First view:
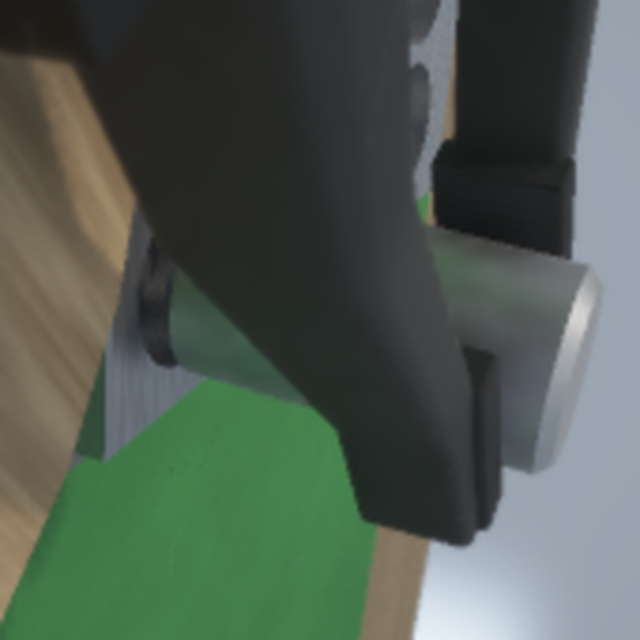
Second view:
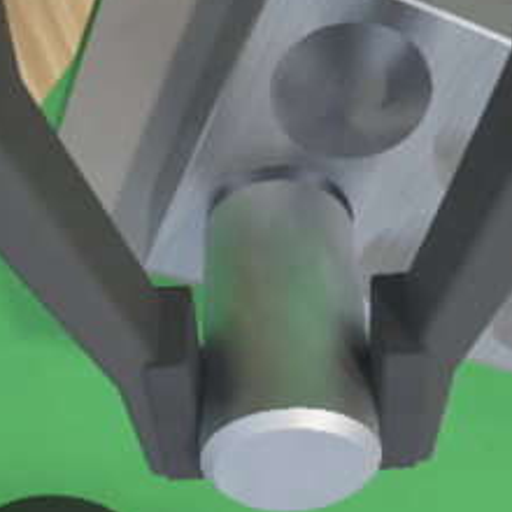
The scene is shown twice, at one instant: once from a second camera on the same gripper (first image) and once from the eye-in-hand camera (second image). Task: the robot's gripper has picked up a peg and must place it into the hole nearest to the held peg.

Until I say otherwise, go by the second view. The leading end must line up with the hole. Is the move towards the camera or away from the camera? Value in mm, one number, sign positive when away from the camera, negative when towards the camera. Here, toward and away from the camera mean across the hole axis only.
1.0

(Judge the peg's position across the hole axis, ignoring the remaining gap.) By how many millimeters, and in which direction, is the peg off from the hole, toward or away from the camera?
1.0 mm toward the camera

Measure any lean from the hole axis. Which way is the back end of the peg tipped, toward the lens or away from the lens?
Away from the lens

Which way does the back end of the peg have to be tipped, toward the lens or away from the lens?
Toward the lens
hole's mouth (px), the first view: x=191, y=271
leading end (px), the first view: x=206, y=272
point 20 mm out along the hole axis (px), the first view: x=319, y=302
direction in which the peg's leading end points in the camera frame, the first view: [-0.93, -0.25, 0.25]
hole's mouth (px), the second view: x=279, y=224
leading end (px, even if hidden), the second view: x=278, y=230
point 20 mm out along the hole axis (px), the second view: x=284, y=297
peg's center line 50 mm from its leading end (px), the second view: x=290, y=451
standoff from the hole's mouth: 2.8 mm
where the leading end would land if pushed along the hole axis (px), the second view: x=277, y=220
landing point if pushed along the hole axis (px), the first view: x=188, y=268
